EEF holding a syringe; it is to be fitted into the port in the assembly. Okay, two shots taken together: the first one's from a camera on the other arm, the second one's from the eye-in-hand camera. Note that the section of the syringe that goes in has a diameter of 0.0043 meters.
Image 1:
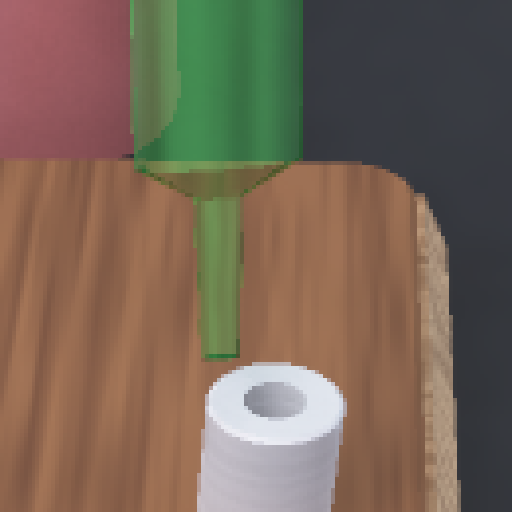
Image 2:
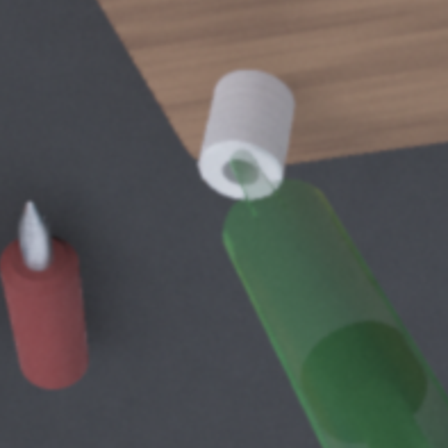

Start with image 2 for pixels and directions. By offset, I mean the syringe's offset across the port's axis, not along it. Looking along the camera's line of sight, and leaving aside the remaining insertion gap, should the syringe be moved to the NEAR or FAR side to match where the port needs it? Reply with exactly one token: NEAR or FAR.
FAR
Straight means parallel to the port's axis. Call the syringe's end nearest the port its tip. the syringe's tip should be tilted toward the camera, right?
yes
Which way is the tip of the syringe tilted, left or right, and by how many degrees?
Left, 21.2 degrees
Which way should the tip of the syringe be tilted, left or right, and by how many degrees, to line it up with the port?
Right, 21.2 degrees
